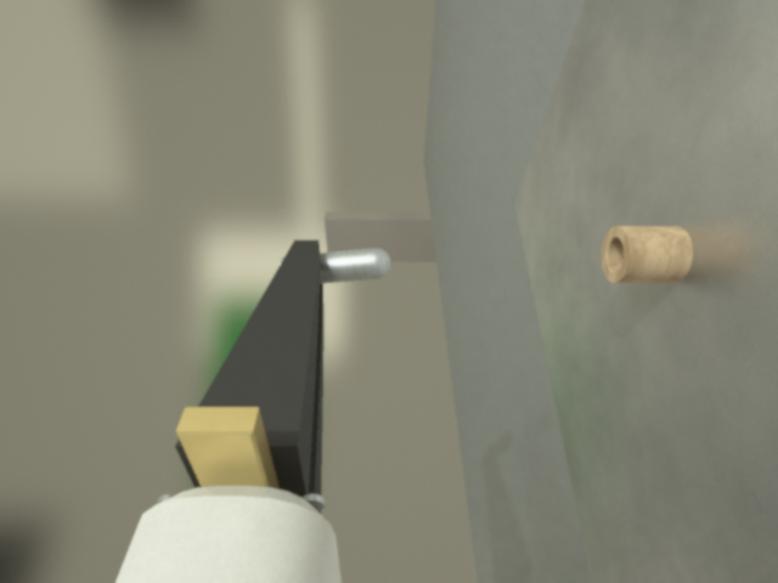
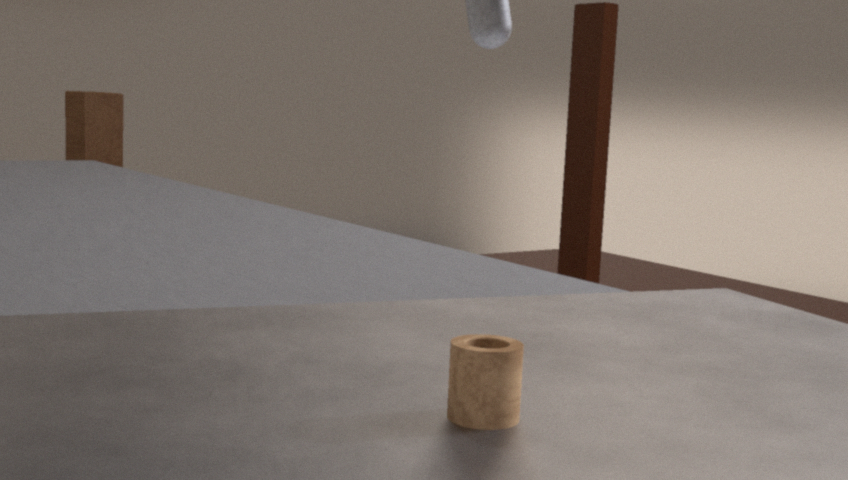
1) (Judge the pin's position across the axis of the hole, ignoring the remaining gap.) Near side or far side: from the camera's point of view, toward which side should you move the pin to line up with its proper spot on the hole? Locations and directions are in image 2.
Far side
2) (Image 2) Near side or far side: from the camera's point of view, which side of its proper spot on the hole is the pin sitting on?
Near side
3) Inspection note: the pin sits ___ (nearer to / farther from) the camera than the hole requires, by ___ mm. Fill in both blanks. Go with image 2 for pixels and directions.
Nearer to, 3.1 mm
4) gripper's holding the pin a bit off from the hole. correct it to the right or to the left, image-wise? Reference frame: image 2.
to the right
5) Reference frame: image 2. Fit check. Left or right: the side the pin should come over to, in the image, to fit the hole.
Right
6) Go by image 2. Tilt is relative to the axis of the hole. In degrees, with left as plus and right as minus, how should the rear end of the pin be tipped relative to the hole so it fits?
-11°
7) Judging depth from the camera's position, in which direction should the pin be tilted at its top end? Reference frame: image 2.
Away from the camera's position
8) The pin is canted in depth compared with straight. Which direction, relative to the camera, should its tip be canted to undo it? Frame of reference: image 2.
Toward the camera
